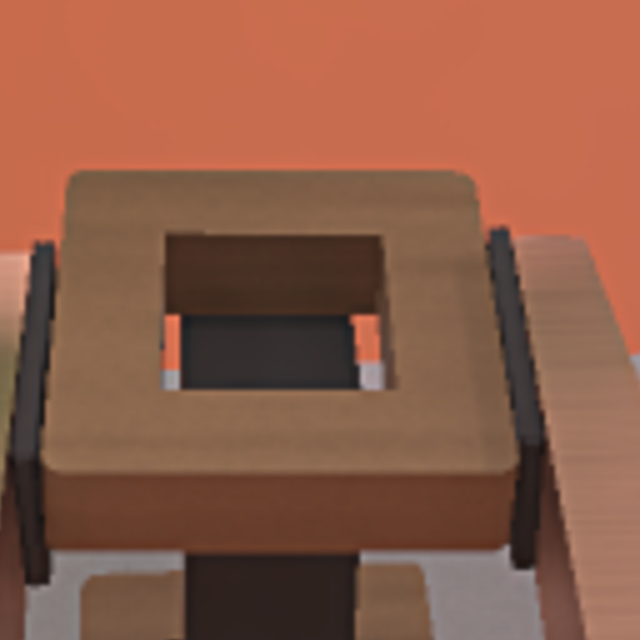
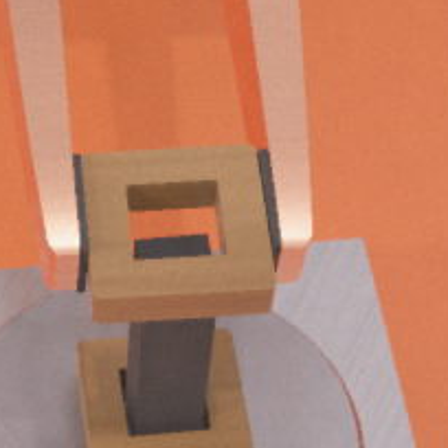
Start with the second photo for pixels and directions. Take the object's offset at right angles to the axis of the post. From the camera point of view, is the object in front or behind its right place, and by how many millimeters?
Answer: Behind, 3 mm

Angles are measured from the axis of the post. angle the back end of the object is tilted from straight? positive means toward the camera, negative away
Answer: +3°

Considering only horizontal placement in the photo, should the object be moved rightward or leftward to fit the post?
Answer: It should be moved rightward.

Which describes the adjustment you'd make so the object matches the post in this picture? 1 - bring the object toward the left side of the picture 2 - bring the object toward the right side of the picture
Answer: 2

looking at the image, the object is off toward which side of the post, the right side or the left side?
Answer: the left side

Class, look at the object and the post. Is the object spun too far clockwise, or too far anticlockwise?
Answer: clockwise
